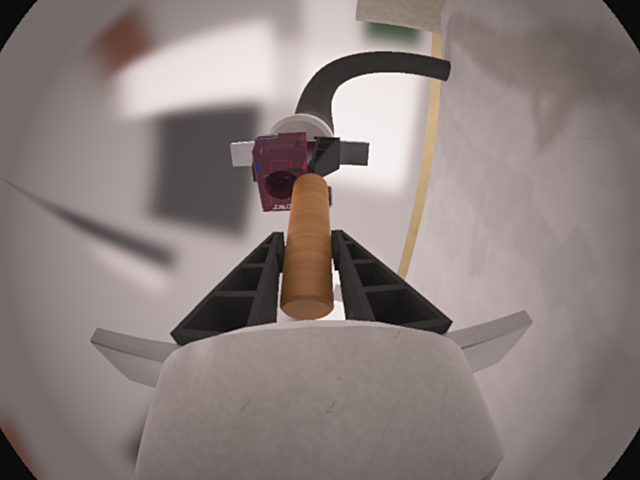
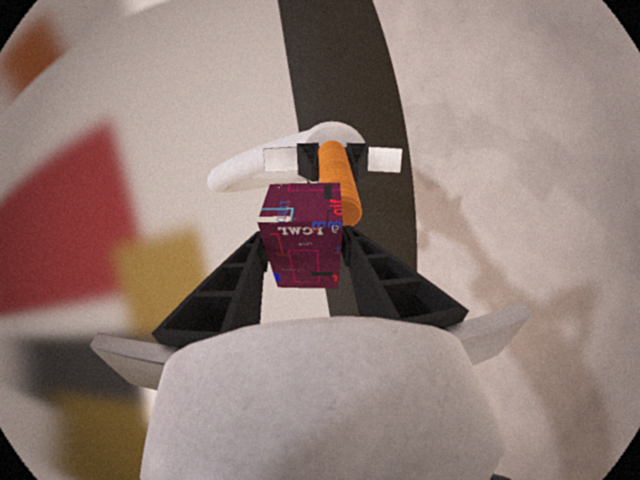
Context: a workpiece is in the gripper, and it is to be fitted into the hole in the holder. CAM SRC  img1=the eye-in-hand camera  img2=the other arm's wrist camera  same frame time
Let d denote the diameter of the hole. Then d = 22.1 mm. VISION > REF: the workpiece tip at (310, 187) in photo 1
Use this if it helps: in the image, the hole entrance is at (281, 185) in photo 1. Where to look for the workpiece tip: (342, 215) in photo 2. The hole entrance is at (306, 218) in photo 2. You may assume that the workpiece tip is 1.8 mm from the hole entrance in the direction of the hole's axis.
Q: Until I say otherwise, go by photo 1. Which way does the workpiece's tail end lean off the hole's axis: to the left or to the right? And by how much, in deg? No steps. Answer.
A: Left, 3 degrees
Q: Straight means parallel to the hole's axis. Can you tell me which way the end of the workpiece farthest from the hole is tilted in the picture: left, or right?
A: Left
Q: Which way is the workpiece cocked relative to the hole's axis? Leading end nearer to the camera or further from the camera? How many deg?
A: Further, 2 degrees
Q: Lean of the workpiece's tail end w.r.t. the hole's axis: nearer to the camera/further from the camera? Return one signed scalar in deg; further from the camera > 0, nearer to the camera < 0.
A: -2
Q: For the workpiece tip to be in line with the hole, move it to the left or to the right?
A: Left
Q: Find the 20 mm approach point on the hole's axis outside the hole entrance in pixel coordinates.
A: (279, 206)
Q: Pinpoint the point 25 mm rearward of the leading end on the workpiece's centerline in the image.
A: (309, 213)
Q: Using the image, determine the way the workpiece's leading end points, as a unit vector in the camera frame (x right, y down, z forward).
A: [-0.01, -0.73, 0.68]
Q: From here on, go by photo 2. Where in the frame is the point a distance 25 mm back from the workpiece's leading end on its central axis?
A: (338, 189)
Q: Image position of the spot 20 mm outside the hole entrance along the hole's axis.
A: (309, 195)
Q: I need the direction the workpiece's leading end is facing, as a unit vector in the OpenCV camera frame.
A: [0.03, 0.71, -0.71]
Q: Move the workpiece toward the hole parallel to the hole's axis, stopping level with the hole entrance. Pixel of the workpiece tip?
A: (342, 217)
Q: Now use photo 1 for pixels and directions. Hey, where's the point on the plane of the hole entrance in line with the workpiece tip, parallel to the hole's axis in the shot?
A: (310, 185)
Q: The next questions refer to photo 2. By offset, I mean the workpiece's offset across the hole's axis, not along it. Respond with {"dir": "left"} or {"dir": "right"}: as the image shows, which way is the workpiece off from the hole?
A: {"dir": "right"}
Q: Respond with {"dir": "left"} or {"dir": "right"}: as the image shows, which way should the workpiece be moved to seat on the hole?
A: {"dir": "left"}
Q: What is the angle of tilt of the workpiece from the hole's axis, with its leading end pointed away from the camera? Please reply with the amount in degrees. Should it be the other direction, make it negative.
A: -2
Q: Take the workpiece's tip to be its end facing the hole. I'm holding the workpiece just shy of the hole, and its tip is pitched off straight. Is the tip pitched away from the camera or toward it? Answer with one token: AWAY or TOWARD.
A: TOWARD
